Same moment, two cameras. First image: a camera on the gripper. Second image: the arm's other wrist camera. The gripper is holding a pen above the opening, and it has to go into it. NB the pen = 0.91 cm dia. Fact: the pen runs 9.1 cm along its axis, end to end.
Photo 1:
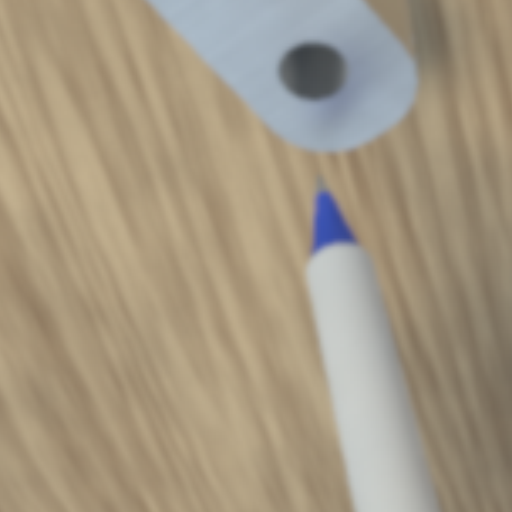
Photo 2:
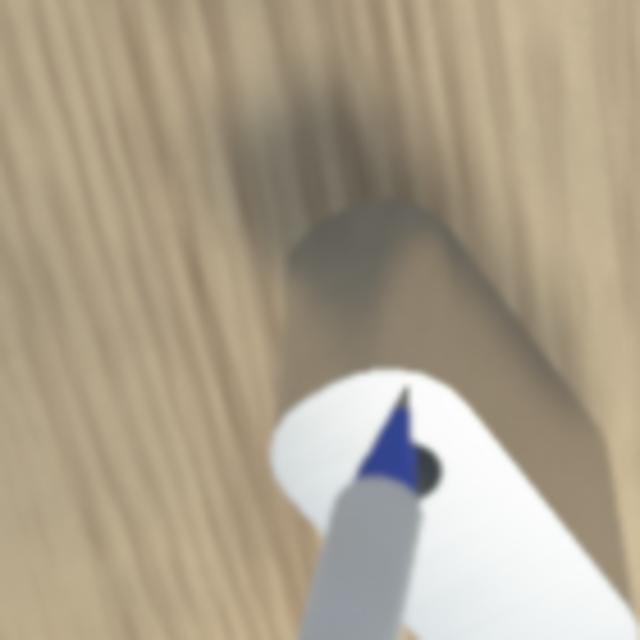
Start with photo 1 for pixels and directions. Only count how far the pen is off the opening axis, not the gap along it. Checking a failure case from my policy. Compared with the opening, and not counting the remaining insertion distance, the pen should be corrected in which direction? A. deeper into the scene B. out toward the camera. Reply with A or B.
B
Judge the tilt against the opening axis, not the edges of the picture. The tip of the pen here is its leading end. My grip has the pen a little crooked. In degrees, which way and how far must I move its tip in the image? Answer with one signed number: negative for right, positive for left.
-8°
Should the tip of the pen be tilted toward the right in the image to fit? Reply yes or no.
yes
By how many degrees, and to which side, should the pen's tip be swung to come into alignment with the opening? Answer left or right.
8 degrees, right
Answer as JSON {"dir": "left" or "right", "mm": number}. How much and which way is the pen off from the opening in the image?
{"dir": "right", "mm": 1}
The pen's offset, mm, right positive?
1 mm
